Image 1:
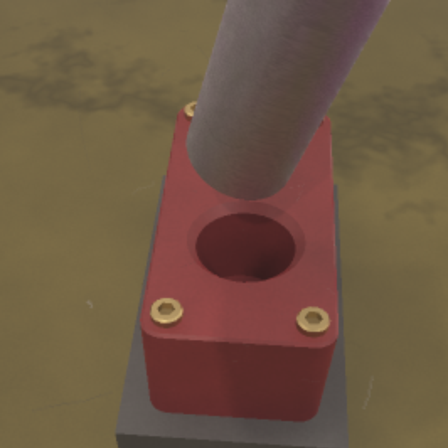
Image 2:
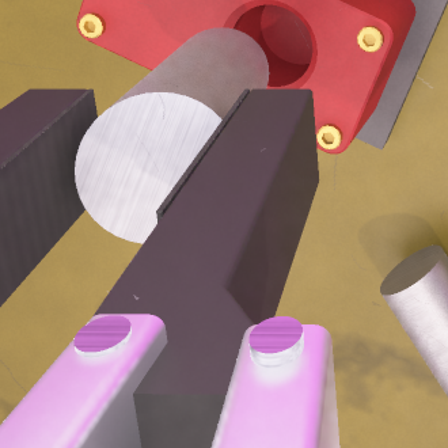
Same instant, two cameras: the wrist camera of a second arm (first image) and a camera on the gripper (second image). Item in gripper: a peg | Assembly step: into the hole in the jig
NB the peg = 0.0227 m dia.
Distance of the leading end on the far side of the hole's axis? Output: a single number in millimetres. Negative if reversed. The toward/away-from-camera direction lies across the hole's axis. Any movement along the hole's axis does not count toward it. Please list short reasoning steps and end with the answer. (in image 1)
Image 1: leading end at (240, 152), hole at (246, 239)
Image 2: leading end at (221, 73), hole at (268, 48)
Let g be the gap along the axis, d the offset away from image 1's camera, and s the offset to the right in image 1
s ≈ -2.3 mm
In image 1 it looks 17.1 mm out along the axis: 0.75 g + 0.66 d + 0.01 s = 17.1
In image 2 it looks -1.8 mm across the axis (down is positive): -0.86 d - 0.51 s = -1.8
Solving: g = 19.8 mm, d = 3.5 mm
Answer: +3.5
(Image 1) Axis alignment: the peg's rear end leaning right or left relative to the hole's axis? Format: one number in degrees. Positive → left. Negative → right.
-15
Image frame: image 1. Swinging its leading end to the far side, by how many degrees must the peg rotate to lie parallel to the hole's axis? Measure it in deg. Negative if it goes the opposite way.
-15
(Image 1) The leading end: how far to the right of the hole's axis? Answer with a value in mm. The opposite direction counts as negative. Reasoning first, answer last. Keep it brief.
Leading end at (240, 152), hole at (246, 239)
Gap along the axis ≈ 19.7 mm
Pushed straight in, it lands at (236, 228)
Its miss has a component of 9.9 px left
Scale that way ≈ 4.39 px/mm
Offset = 9.9 / 4.39 = 2.3 mm
Answer: -2.3
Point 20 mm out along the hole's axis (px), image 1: (251, 161)
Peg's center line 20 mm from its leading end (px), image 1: (273, 75)
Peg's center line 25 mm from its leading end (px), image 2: (207, 94)
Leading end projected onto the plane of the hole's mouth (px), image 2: (254, 50)
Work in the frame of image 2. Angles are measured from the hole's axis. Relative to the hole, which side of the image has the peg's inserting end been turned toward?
Left
